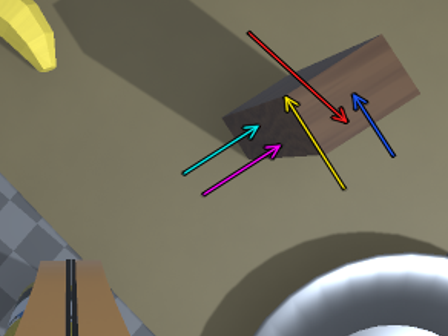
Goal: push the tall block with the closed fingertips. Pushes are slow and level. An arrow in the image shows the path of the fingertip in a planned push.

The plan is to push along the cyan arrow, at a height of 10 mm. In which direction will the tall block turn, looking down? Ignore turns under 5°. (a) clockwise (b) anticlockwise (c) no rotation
c

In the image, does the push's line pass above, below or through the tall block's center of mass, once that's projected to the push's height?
Through it

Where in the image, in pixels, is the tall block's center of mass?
(303, 107)

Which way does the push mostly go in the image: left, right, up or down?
right

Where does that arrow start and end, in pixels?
From (184, 173) to (257, 126)
